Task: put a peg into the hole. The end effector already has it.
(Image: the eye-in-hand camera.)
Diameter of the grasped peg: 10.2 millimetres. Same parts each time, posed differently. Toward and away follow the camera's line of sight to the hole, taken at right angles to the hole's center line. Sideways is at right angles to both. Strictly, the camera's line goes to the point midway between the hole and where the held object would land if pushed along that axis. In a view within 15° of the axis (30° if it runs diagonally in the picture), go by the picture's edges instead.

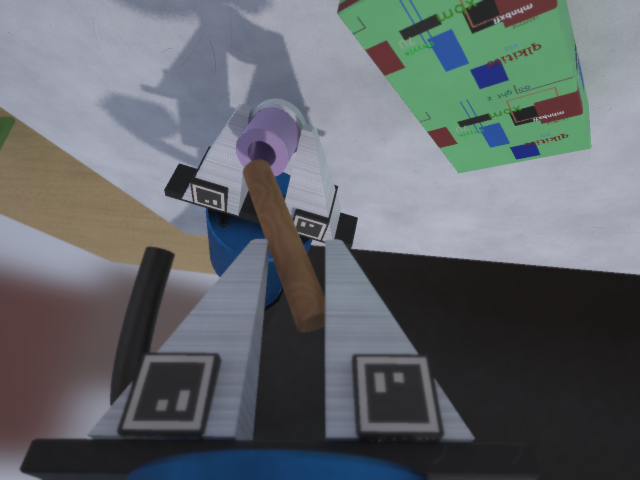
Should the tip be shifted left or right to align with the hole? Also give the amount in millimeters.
Left, 1.5 mm
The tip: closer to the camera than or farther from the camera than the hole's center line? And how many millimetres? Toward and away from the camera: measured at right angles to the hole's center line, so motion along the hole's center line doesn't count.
Farther, 0.7 mm
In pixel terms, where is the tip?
(256, 170)
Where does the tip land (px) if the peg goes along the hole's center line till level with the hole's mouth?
(264, 158)
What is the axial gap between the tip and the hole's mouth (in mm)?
9.2 mm

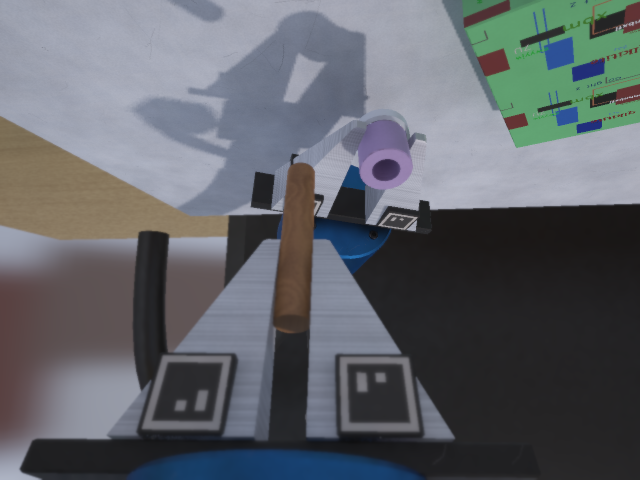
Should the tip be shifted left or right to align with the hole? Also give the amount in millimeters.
Right, 31.9 mm
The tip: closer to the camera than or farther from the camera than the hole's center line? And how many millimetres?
Closer, 6.7 mm
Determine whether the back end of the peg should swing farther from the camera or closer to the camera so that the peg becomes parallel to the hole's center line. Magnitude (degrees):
0°
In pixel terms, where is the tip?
(301, 173)
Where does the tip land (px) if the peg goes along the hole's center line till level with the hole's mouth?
(302, 161)
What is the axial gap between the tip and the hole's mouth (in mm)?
7.3 mm

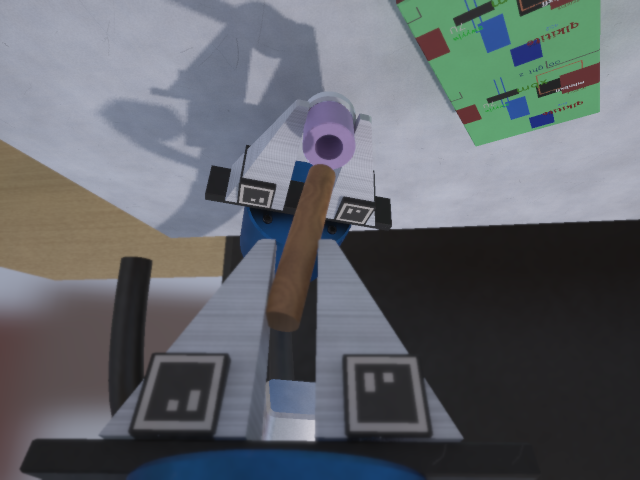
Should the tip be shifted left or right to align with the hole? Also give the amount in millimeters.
Right, 2.6 mm
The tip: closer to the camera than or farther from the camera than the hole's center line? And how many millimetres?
Farther, 4.0 mm
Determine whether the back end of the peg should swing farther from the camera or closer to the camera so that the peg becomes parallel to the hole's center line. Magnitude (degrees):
Closer, 5°
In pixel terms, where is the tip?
(322, 175)
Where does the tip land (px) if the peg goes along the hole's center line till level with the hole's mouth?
(322, 156)
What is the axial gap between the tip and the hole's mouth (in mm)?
12.9 mm

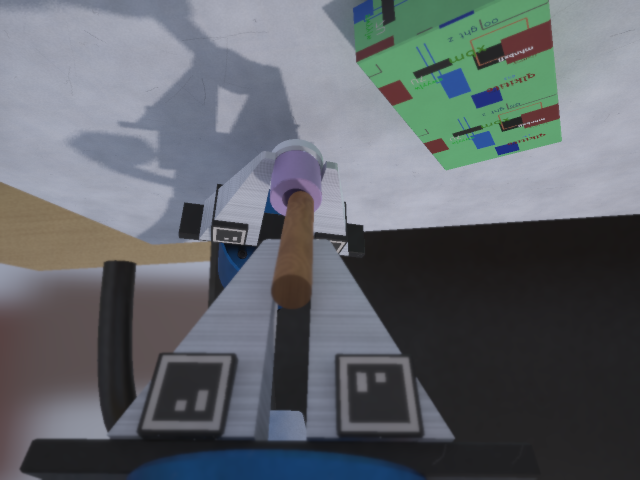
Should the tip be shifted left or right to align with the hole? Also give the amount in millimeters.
Left, 2.0 mm
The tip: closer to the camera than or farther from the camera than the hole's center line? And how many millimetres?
Farther, 0.3 mm
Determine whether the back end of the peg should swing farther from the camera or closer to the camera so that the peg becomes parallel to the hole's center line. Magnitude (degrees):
Farther, 20°
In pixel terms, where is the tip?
(301, 203)
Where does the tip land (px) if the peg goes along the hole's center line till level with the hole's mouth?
(301, 200)
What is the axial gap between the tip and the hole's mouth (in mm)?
2.2 mm

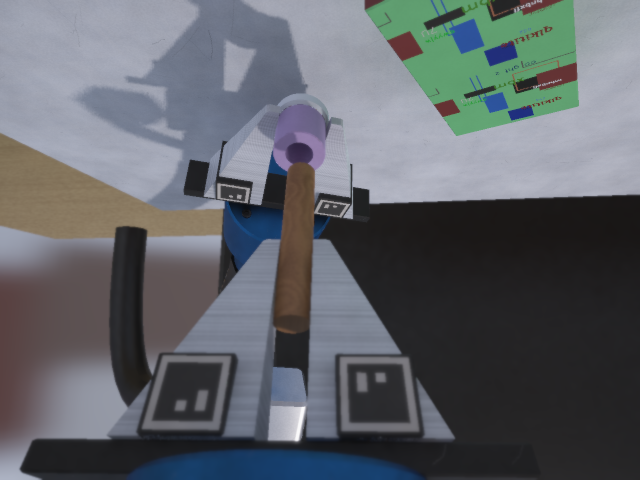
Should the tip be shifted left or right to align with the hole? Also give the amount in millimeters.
Left, 1.3 mm
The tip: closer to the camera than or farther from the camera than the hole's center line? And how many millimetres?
Closer, 0.6 mm
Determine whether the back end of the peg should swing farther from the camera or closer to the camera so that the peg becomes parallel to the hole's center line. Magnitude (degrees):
0°
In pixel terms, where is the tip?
(301, 173)
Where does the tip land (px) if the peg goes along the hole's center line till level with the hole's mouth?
(302, 153)
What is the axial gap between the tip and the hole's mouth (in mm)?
11.9 mm

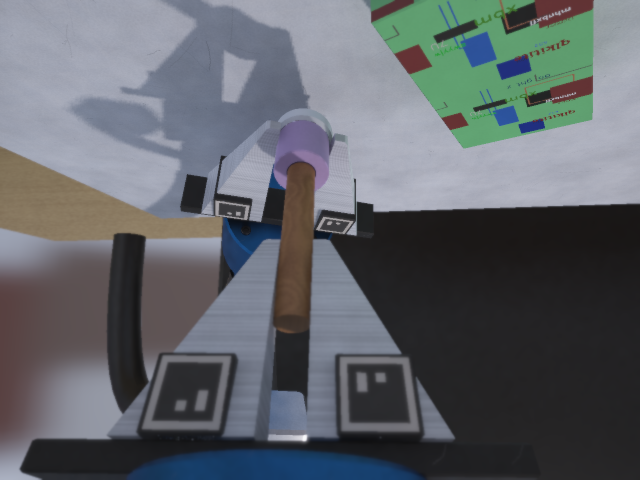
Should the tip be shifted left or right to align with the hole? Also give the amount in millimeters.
0.0 mm
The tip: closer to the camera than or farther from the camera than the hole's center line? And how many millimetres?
0.0 mm
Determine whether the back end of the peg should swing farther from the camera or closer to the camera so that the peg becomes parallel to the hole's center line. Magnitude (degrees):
0°
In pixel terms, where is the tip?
(301, 173)
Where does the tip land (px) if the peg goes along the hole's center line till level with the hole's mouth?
(301, 173)
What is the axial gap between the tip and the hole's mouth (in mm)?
0.1 mm

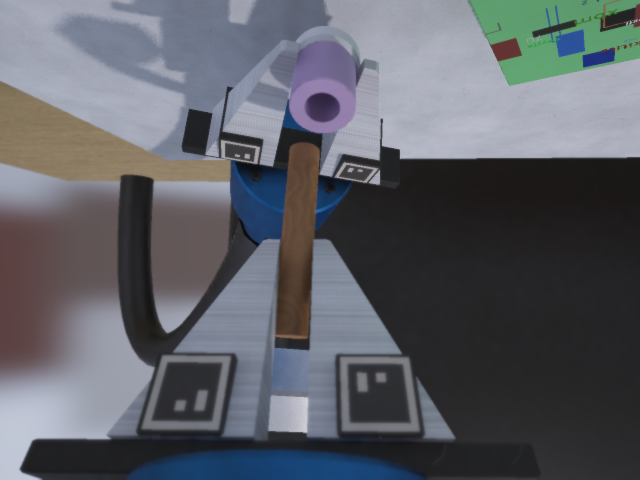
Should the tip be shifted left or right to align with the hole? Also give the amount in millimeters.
Right, 4.5 mm
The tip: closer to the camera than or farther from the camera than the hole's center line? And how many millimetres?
Farther, 17.1 mm
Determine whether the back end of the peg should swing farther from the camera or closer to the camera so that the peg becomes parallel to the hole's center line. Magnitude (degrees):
Closer, 14°
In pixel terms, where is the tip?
(304, 150)
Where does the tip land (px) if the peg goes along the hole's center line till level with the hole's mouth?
(305, 147)
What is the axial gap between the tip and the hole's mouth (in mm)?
1.4 mm

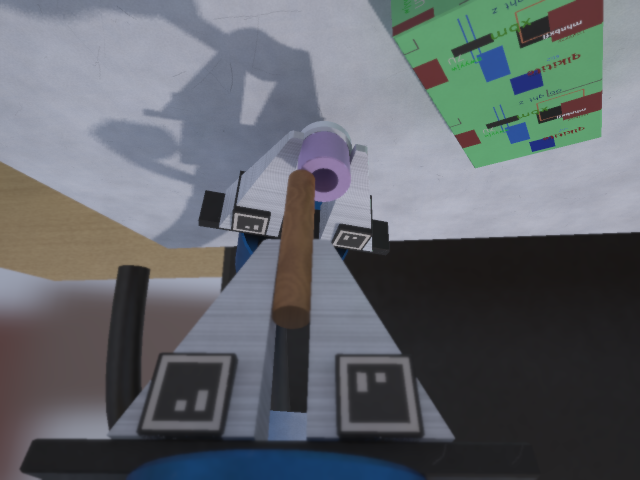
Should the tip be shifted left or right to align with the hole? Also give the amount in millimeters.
Right, 8.3 mm
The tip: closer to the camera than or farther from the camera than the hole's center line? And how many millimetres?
Farther, 0.4 mm
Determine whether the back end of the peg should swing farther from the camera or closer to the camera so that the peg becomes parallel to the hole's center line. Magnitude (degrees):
0°
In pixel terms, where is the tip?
(301, 180)
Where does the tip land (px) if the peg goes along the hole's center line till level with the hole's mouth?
(301, 180)
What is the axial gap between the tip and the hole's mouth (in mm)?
0.2 mm
